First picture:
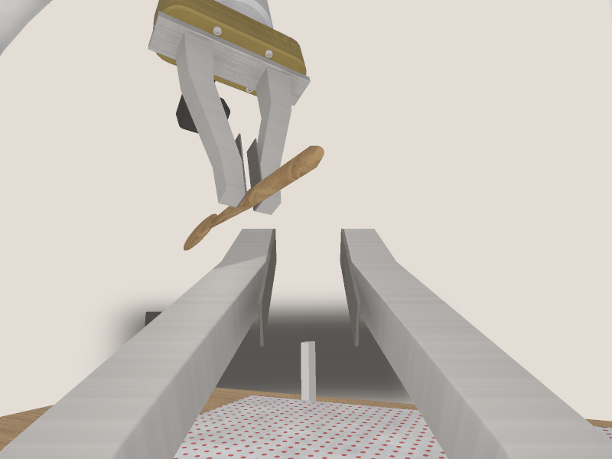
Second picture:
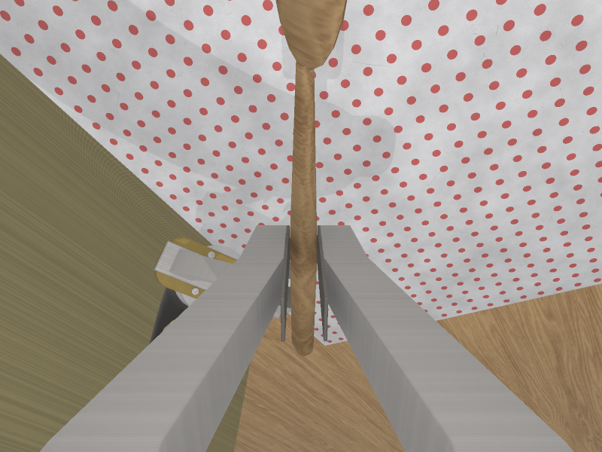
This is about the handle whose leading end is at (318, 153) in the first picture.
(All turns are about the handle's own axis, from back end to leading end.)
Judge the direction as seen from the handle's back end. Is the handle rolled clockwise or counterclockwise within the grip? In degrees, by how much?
29 degrees counterclockwise
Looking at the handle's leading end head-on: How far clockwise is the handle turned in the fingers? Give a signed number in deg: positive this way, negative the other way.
29
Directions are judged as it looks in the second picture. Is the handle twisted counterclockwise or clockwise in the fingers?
Counterclockwise
